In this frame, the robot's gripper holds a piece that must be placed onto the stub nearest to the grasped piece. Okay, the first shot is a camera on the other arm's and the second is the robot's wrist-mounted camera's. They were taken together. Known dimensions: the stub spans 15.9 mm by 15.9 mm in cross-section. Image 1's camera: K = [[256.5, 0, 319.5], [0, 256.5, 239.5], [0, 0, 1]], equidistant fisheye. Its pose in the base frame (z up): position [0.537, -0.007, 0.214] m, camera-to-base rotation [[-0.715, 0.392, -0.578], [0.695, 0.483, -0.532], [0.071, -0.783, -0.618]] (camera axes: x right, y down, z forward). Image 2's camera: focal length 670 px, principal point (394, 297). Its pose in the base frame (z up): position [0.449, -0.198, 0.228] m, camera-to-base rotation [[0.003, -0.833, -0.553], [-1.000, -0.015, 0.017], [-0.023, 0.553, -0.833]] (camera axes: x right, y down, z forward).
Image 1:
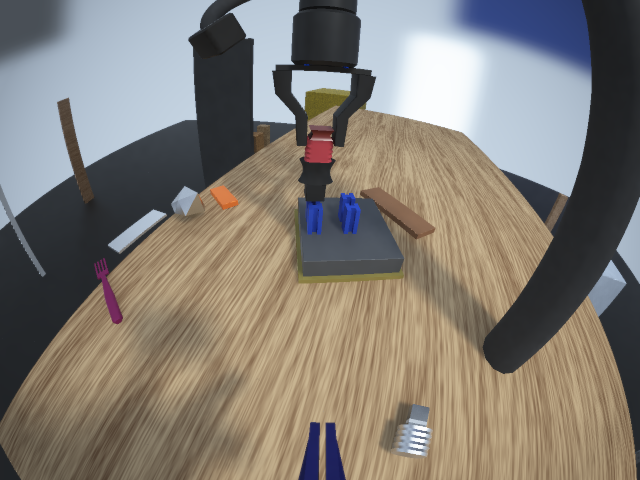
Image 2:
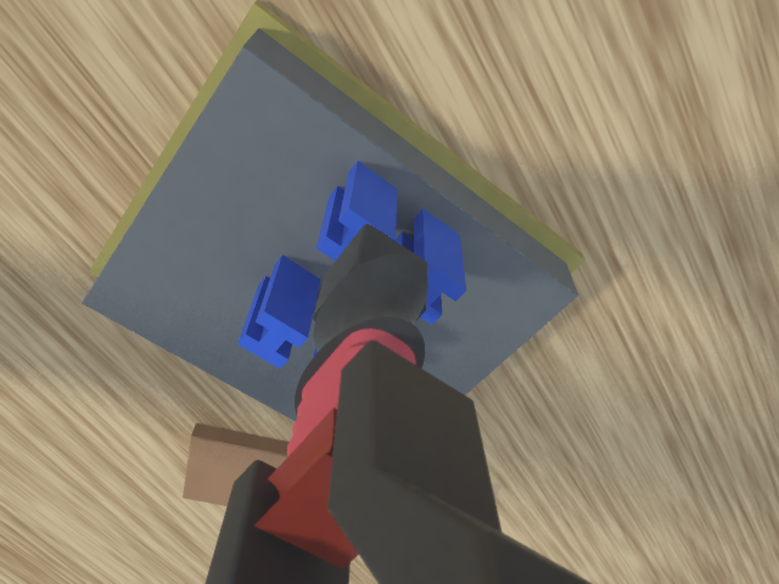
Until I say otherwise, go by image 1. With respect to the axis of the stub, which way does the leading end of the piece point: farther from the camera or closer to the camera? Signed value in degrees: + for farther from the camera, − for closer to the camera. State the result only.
+2

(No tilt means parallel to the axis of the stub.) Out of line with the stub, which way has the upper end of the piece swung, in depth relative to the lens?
Toward the lens

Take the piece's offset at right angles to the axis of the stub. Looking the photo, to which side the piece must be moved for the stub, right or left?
Right

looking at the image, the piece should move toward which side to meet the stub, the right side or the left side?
the right side

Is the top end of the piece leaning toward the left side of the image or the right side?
Right side

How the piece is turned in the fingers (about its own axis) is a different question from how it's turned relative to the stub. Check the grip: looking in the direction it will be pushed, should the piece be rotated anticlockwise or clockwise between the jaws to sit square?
It should be rotated clockwise between the jaws.

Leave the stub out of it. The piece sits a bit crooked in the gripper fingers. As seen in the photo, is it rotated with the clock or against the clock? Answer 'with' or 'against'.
against

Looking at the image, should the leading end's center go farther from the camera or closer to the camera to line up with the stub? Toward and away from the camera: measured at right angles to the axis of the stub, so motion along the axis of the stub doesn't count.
closer

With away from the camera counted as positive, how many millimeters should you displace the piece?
-6.3 mm
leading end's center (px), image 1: (313, 196)
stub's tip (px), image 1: (315, 206)
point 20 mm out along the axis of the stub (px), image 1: (316, 191)
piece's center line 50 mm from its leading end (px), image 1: (318, 156)
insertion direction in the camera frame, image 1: [-0.07, 0.78, 0.62]
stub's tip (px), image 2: (355, 244)
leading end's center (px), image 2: (376, 270)
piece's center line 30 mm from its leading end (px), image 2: (365, 335)
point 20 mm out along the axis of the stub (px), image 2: (349, 282)
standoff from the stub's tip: 9.2 mm
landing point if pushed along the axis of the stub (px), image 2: (377, 253)
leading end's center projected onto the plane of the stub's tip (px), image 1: (313, 203)
